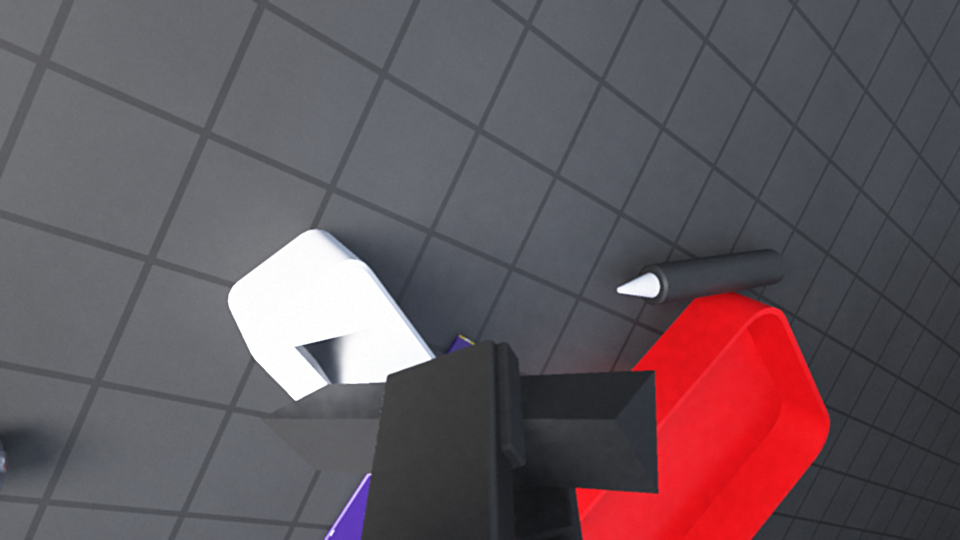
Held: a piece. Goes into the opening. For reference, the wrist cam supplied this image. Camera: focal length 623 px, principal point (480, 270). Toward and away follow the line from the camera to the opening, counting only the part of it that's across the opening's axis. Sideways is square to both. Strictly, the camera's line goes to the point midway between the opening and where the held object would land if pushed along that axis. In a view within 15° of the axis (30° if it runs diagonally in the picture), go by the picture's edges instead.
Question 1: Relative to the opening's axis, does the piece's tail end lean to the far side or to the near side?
Near side

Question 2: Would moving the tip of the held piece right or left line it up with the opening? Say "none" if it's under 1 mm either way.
Right

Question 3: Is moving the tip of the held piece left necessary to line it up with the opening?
No

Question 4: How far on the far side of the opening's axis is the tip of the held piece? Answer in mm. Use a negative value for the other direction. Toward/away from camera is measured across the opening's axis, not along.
-7

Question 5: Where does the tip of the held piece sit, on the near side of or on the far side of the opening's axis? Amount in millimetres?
7 mm to the near side

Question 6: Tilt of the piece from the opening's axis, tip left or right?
Left

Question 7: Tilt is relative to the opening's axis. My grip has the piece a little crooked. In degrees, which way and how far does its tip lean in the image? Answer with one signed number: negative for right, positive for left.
34°
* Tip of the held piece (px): (301, 423)
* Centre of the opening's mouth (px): (339, 358)
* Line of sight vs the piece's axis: 40 deg
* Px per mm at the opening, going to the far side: 3.4
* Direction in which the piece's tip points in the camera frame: [-0.82, 0.13, 0.56]

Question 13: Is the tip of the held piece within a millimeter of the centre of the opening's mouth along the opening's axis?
No
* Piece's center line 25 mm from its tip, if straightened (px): (339, 495)
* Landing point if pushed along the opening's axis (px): (273, 369)
